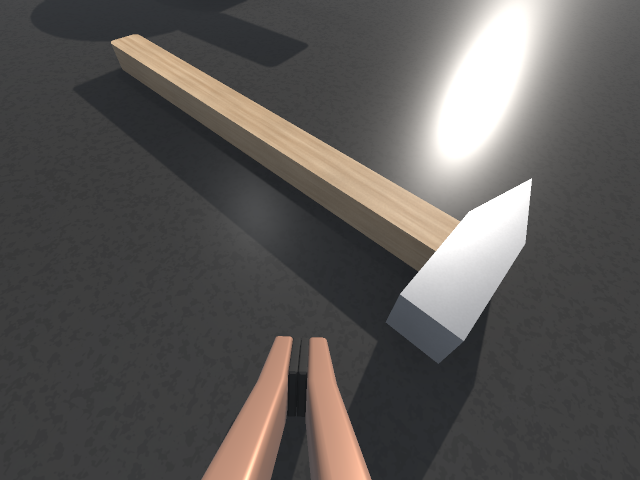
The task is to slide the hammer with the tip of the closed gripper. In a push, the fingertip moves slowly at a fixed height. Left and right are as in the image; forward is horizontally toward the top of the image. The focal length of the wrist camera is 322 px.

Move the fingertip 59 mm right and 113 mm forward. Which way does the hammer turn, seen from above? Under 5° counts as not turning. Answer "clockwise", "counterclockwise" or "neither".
clockwise

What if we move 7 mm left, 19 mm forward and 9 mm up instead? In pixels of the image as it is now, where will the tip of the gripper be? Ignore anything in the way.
[281, 291]

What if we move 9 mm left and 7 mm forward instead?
[274, 335]
